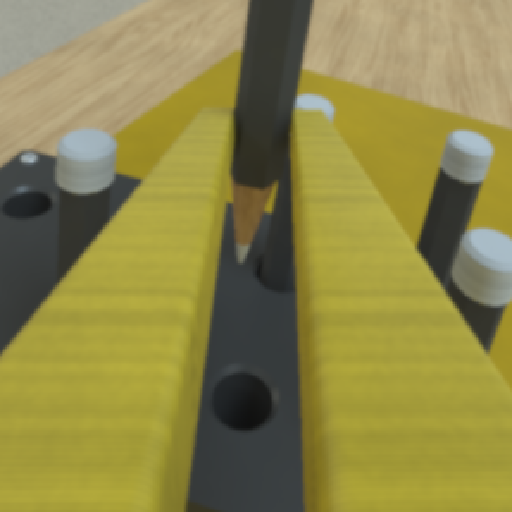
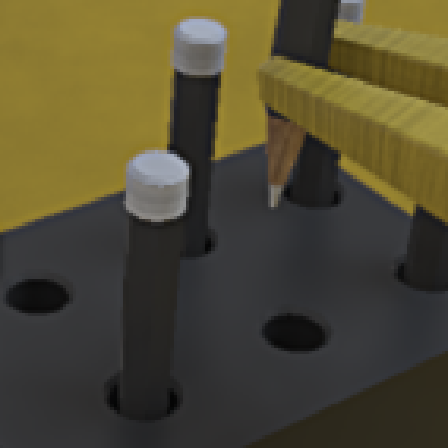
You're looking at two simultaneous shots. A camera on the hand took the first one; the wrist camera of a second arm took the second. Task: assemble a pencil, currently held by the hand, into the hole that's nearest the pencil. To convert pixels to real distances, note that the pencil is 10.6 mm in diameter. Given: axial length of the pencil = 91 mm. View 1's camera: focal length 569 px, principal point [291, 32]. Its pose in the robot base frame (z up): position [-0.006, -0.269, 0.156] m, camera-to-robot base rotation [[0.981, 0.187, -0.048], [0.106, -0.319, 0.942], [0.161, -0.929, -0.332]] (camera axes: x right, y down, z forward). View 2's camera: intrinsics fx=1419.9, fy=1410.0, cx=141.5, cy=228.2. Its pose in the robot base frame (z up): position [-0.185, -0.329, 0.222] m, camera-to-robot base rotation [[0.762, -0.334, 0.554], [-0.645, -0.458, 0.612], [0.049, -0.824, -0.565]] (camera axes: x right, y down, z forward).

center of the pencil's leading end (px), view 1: [240, 260]
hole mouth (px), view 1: [243, 395]
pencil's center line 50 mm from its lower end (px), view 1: [275, 38]
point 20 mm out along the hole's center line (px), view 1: [256, 324]
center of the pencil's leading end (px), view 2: [272, 204]
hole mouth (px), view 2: [294, 328]
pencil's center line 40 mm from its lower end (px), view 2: [305, 23]
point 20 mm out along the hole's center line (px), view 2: [305, 249]
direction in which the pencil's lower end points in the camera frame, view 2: [-0.09, 0.79, 0.60]
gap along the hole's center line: 30 mm
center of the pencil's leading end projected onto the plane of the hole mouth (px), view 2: [257, 326]
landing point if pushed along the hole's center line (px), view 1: [222, 369]
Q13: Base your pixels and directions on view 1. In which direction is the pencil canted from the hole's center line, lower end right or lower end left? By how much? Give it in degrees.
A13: 0°
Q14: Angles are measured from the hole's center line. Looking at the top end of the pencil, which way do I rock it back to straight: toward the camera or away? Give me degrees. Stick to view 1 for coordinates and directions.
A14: Away from the camera, 4°
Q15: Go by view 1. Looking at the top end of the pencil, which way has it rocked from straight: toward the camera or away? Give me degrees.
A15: Toward the camera, 4°
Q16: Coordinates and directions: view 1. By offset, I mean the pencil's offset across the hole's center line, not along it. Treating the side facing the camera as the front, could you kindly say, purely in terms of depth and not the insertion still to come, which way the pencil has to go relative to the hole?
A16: Toward the front
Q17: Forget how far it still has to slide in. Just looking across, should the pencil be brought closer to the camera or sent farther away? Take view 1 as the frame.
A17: closer
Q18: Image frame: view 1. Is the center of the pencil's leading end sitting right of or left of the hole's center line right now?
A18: left
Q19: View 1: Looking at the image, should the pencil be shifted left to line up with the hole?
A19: No
